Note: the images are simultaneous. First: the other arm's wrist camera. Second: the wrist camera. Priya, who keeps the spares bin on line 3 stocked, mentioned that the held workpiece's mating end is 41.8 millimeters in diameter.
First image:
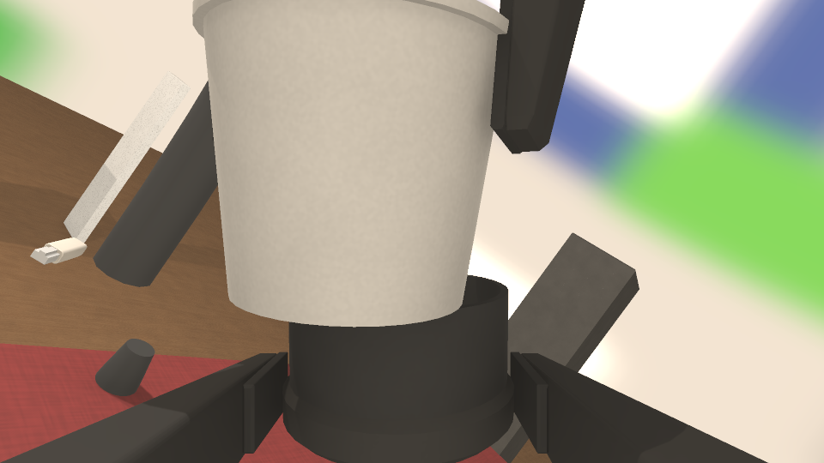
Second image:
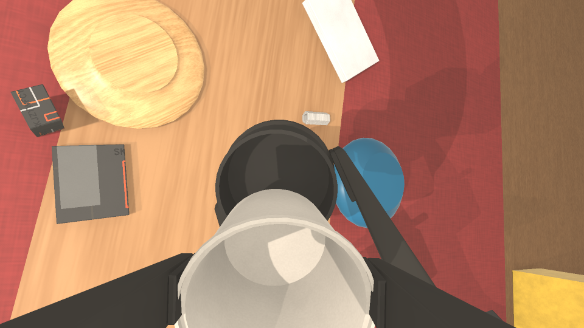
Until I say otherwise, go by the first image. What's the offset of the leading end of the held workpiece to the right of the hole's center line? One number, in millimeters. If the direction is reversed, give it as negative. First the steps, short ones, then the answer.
Leading end at (349, 292), hole at (398, 286)
Gap along the axis ≈ 2.1 mm
Pushed straight in, it lands at (349, 303)
Its miss has a component of 49.2 px to the left
Scale that way ≈ 4.91 px/mm
Offset = 49.2 / 4.91 = 10.0 mm
Answer: -10.0
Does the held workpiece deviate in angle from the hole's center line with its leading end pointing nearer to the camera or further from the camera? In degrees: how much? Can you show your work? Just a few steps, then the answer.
If it were straight, the held workpiece would be seen about 79° from end-on
It's seen about 77° from end-on
Its back end leans 79 - 77 = 2° nearer to the camera, so its leading end points further from the camera
Answer: further, 2°
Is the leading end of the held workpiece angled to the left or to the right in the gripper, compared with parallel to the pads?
left
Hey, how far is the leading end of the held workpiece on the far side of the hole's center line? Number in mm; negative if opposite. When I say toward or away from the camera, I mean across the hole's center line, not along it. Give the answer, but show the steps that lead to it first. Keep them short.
The first image: leading end at (349, 292), hole at (398, 286)
The second image: leading end at (275, 239), hole at (276, 190)
Let g be the gap along the axis, d the offset away from the first image's camera, and s the offset to the right in the first image
s ≈ -10.0 mm
In the first image it looks -1.1 mm out along the axis: 0.98 g + 0.18 d + 0.01 s = -1.1
In the second image it looks 19.1 mm out along the axis: 0.29 g - 0.74 d - 0.6 s = 19.1
Solving: g = 2.1 mm, d = -16.9 mm
Answer: -16.9
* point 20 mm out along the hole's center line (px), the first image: (398, 196)
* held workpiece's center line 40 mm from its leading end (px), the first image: (359, 71)
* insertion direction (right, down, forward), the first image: [0.00, 1.00, 0.07]
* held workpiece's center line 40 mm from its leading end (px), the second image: (277, 301)
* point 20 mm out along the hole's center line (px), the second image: (273, 207)
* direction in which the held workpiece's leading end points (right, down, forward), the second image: [-0.06, -0.21, 0.98]
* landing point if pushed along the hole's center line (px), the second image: (275, 237)
